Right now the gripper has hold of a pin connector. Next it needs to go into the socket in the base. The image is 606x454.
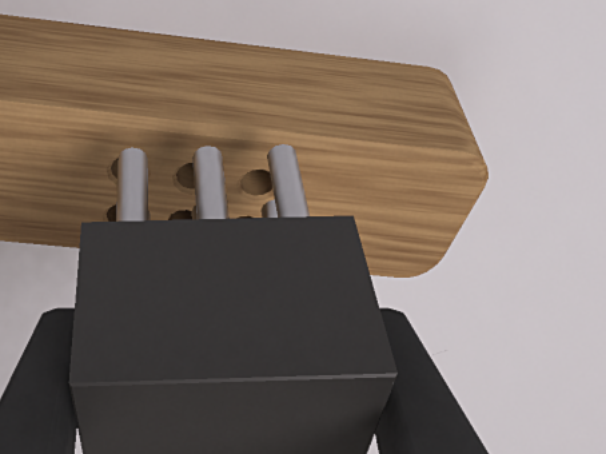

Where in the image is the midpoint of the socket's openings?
[189, 202]

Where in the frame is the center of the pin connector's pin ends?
[206, 185]

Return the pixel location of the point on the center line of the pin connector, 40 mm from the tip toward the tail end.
[224, 391]

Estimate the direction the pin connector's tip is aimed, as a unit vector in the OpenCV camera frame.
[-0.04, -0.73, 0.69]

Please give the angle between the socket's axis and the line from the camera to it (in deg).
44°

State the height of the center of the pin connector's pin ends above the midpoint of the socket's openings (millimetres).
9.8 mm

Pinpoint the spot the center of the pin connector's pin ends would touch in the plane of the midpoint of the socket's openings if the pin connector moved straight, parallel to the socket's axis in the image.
[204, 147]

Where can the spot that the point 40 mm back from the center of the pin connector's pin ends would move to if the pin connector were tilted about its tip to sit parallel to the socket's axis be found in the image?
[214, 392]

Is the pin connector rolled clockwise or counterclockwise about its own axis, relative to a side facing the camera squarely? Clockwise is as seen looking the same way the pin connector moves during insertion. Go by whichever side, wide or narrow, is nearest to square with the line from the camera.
clockwise

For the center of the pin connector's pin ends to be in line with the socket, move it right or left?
left

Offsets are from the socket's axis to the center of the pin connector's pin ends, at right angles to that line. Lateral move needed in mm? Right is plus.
-3.1 mm

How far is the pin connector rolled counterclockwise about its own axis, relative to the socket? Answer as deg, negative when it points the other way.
8

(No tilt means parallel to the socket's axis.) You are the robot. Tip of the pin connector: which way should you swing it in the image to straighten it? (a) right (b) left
a

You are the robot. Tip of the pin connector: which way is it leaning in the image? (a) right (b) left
b

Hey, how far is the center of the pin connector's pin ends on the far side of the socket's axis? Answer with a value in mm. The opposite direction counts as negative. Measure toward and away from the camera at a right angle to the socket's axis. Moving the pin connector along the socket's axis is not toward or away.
-13.1

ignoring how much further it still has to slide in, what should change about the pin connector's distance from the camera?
make it farther
